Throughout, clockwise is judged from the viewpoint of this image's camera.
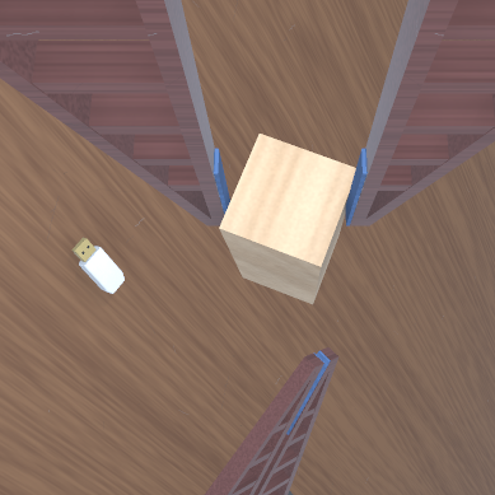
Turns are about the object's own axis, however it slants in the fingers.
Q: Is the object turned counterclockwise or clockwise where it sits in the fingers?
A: clockwise
